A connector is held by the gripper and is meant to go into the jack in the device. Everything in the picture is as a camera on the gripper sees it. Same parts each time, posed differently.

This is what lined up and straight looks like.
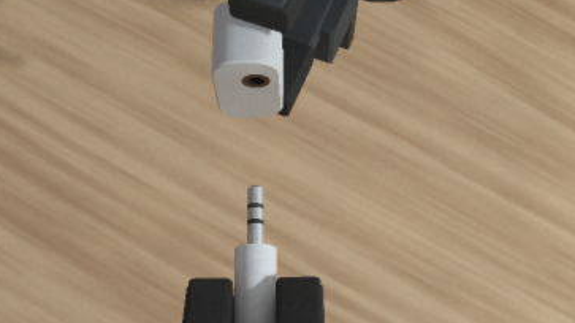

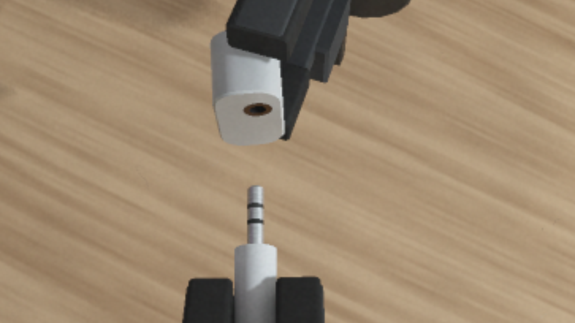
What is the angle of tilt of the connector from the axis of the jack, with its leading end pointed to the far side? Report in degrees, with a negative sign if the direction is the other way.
0
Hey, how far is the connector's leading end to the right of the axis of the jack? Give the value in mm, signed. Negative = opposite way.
-2
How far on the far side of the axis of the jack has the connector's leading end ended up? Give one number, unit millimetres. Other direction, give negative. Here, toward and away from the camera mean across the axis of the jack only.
-2
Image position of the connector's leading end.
(255, 187)
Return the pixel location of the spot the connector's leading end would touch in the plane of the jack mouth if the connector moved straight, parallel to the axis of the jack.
(250, 106)
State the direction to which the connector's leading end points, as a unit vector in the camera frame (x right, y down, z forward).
[-0.02, -0.94, 0.35]

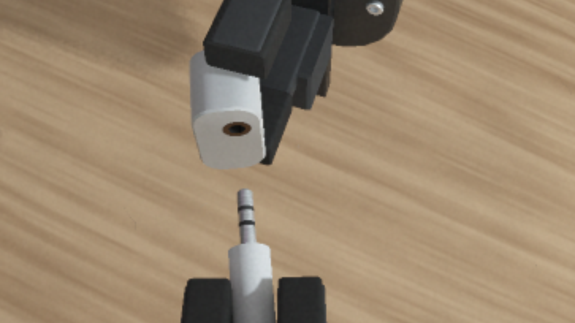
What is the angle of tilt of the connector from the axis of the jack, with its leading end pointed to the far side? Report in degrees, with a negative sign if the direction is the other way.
0
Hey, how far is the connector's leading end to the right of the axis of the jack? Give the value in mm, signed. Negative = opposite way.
1
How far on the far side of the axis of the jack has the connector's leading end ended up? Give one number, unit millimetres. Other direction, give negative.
1
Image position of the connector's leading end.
(244, 190)
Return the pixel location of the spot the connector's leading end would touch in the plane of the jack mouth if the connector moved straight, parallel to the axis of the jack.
(240, 131)
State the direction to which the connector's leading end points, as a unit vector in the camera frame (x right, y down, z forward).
[-0.09, -0.90, 0.43]

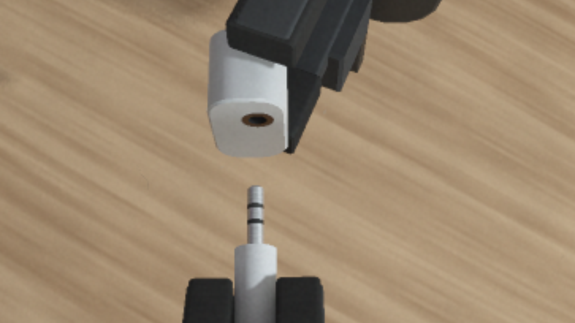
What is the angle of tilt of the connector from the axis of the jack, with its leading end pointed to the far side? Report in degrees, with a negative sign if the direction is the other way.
0
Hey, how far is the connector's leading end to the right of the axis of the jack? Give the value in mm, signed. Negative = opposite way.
0
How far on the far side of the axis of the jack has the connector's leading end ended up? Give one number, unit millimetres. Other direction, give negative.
15
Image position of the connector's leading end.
(255, 187)
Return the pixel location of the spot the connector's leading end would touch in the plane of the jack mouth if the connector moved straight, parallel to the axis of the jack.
(255, 149)
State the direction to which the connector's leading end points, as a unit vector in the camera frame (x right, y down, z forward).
[-0.02, -0.94, 0.35]

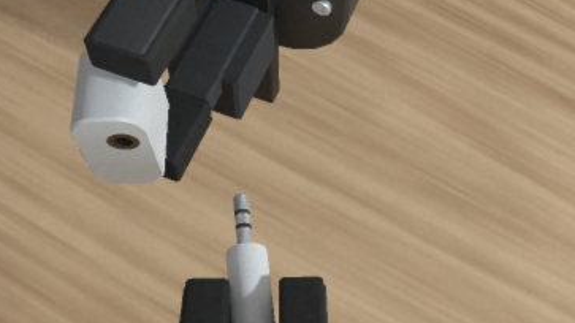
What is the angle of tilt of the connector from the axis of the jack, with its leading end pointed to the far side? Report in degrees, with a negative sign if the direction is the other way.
8
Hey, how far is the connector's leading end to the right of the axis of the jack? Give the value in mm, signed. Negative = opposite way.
25
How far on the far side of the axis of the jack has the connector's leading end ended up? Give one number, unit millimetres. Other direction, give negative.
23
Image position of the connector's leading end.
(240, 196)
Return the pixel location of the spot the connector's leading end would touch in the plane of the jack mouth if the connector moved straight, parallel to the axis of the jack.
(240, 194)
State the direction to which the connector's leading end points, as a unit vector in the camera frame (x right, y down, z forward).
[-0.12, -0.85, 0.52]

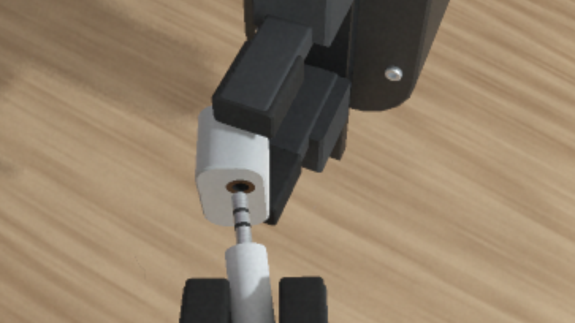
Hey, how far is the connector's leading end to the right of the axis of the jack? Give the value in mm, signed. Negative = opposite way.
0
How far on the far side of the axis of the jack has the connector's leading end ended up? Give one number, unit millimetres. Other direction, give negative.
-2
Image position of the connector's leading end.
(239, 194)
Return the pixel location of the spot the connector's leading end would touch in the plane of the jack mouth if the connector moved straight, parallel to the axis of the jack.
(239, 183)
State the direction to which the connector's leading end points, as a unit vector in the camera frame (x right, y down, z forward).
[-0.13, -0.87, 0.48]
